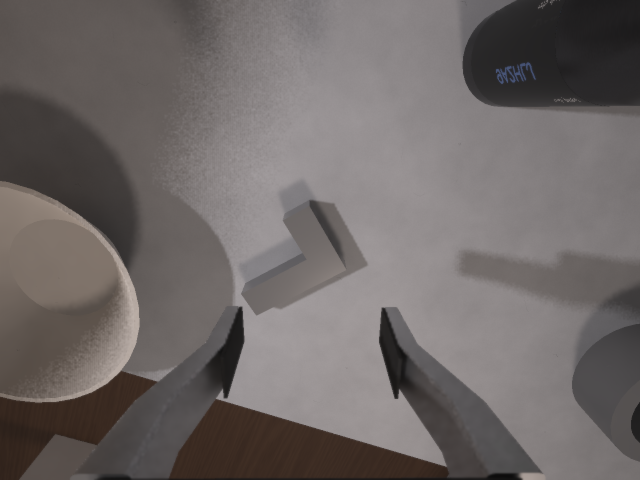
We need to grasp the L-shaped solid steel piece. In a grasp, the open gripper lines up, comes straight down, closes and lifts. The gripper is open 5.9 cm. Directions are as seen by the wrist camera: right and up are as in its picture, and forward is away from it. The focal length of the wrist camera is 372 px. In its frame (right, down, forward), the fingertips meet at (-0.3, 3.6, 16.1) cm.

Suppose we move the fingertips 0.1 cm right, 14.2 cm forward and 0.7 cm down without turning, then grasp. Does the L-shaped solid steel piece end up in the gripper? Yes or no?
No

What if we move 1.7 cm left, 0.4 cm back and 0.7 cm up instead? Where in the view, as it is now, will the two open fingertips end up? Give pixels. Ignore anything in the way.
(200, 309) and (341, 310)

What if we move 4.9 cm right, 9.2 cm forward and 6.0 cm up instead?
(343, 205) and (429, 206)

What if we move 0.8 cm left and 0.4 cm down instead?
(224, 334) and (360, 334)

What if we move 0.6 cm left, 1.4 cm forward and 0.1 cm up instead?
(237, 315) and (362, 316)
